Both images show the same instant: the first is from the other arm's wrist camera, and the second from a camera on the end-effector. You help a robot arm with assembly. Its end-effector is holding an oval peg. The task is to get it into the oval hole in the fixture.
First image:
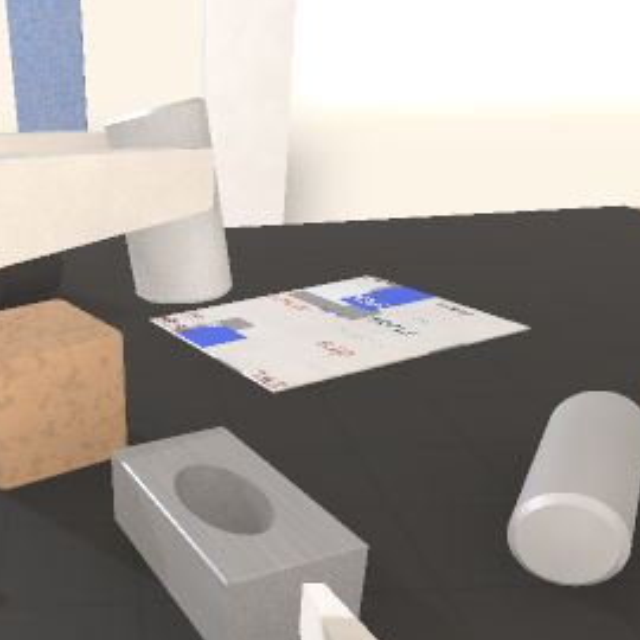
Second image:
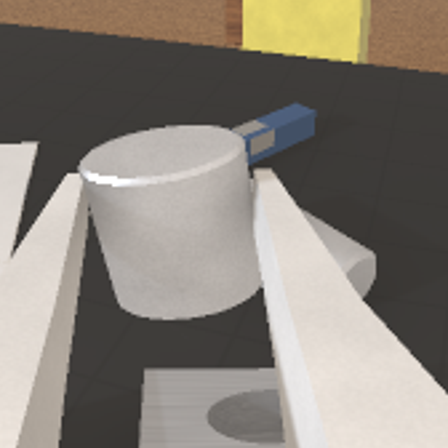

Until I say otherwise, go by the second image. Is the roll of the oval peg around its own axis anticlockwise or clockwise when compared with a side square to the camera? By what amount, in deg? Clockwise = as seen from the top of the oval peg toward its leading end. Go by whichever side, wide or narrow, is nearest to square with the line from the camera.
Clockwise, 6°

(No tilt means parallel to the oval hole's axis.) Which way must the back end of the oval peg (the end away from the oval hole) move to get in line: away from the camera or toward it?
Away from the camera
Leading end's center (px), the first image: (182, 292)
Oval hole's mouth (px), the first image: (222, 497)
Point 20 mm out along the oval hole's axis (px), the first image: (224, 424)
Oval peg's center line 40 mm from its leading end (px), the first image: (153, 116)
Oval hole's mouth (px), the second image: (271, 415)
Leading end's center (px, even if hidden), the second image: (189, 291)
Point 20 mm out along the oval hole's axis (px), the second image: (277, 366)
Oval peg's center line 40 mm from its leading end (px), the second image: (161, 156)
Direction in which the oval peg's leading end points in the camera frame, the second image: [0.19, 0.87, 0.45]
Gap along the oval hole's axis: 45.8 mm
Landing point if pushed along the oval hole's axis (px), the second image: (188, 416)
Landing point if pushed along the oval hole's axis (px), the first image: (183, 457)

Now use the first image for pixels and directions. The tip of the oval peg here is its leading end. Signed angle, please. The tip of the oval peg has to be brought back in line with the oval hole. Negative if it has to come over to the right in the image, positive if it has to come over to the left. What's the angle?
10°

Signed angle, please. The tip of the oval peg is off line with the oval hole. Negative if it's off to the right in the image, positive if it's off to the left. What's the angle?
-10°
